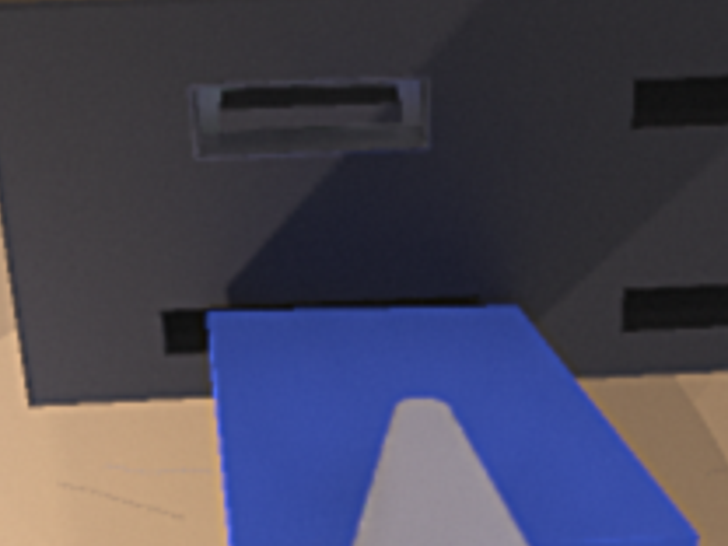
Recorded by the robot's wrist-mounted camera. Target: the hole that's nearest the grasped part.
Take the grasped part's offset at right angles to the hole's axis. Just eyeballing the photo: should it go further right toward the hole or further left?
It should go further left.

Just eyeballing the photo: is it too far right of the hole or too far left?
It's too far right.

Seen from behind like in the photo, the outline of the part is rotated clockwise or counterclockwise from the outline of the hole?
clockwise

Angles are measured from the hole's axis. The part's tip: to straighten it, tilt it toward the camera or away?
Toward, by 5°.

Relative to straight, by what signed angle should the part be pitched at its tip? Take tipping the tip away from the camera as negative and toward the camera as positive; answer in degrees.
+5°

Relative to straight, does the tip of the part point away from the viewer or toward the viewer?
away

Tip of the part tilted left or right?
Left
